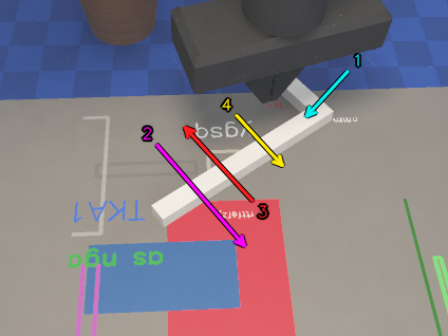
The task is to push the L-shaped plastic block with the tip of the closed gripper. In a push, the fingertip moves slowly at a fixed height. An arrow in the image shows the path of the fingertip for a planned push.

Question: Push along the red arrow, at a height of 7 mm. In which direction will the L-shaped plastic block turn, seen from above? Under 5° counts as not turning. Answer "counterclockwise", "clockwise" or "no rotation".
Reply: clockwise
